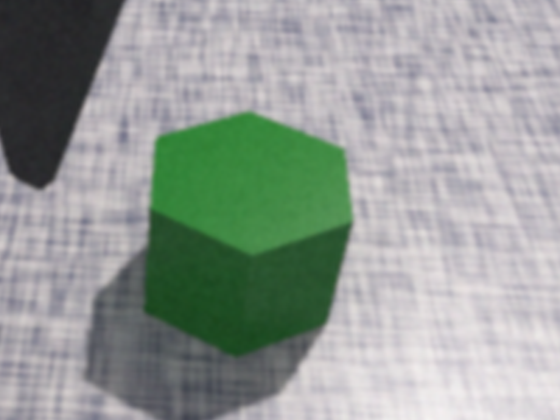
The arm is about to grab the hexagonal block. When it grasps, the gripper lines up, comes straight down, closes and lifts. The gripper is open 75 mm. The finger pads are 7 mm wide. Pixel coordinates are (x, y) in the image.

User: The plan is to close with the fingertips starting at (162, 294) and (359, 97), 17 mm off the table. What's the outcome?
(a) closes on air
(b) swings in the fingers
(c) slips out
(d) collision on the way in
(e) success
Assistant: e
